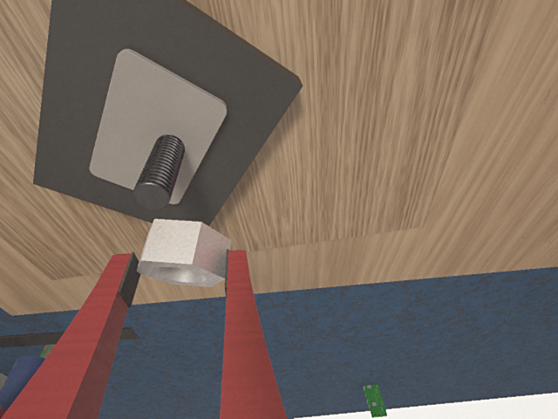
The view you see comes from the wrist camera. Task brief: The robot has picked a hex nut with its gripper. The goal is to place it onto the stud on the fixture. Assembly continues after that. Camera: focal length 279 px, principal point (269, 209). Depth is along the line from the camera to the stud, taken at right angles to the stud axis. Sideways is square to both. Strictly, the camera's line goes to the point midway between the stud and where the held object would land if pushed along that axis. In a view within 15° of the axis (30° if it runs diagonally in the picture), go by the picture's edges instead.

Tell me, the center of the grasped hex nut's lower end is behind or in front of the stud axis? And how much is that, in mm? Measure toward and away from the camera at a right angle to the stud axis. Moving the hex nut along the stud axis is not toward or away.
14.5 mm in front
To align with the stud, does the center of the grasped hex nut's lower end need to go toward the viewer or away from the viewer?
away
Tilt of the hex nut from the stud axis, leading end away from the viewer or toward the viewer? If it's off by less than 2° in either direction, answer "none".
toward
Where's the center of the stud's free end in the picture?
(151, 197)
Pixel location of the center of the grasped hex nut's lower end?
(189, 236)
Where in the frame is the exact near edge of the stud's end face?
(154, 185)
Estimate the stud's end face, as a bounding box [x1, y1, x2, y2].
[134, 184, 168, 209]
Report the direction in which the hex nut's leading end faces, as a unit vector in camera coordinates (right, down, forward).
[0.08, -0.87, 0.49]
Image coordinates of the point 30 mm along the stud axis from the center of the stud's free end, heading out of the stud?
(131, 250)
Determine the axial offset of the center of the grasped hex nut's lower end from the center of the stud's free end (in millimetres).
30.3
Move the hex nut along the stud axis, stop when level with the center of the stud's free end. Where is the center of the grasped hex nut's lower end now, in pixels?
(199, 183)
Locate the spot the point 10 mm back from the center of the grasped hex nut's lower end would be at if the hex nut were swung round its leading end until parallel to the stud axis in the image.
(185, 260)
